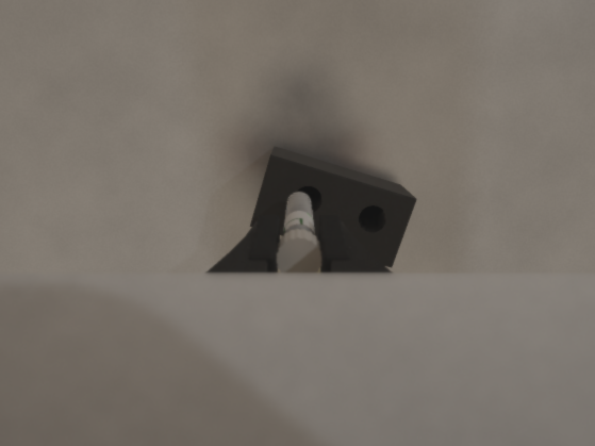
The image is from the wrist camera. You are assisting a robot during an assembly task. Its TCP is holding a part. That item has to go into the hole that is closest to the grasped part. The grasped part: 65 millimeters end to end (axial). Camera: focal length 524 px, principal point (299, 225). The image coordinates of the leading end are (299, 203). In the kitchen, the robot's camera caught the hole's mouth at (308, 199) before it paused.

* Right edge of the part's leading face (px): (310, 203)
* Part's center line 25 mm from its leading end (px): (299, 219)
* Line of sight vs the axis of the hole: 11°
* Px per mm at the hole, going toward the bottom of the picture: 2.7

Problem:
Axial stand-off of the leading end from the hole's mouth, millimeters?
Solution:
Unclear from nearly end-on: about 0 to 18 mm. A side view would settle it.
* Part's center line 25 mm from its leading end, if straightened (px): (299, 219)
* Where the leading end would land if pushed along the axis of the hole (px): (299, 199)

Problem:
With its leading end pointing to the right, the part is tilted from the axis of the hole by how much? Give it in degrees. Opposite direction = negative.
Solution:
0
